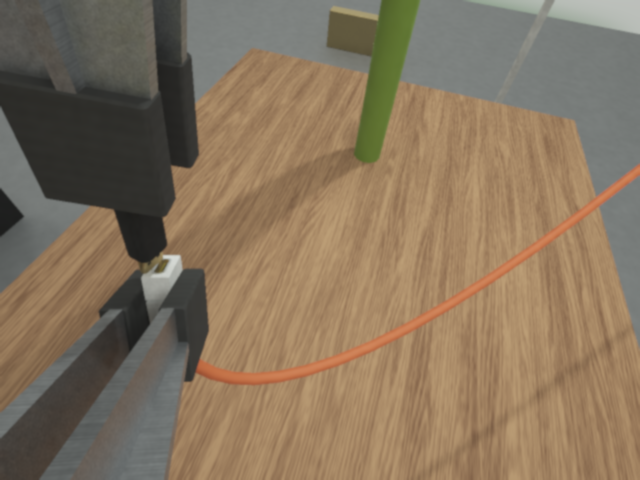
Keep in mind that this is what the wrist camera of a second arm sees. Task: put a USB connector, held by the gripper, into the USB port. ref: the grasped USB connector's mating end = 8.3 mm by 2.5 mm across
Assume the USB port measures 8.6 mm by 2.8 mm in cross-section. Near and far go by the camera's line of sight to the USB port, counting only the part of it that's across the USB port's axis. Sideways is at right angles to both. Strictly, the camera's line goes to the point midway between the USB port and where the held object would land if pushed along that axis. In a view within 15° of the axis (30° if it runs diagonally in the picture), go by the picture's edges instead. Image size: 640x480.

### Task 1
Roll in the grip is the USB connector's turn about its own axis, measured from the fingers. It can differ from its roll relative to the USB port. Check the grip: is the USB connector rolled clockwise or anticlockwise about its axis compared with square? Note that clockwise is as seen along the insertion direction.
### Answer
Clockwise
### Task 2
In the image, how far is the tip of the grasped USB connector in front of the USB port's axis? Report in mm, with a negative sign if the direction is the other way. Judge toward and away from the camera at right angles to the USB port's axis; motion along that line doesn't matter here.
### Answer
1
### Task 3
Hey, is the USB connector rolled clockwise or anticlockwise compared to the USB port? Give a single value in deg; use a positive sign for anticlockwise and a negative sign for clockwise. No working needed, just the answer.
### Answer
-28
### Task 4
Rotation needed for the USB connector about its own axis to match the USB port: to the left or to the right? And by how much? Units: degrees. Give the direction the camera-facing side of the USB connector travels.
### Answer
Right, 28 deg
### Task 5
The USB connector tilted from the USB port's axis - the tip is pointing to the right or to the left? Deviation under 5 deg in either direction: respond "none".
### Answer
none
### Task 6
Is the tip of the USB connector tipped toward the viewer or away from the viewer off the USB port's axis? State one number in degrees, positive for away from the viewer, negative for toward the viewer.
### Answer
22
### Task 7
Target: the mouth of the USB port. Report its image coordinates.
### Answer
(161,265)
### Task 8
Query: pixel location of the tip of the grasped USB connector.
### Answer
(152,264)
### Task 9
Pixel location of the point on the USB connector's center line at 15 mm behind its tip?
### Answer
(143,230)
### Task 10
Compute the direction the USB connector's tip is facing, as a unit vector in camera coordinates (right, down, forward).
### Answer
[-0.17, 0.68, 0.71]
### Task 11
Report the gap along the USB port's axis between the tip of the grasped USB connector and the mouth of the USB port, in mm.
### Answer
1 mm
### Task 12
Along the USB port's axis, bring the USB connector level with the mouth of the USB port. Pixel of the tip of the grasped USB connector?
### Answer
(152,268)
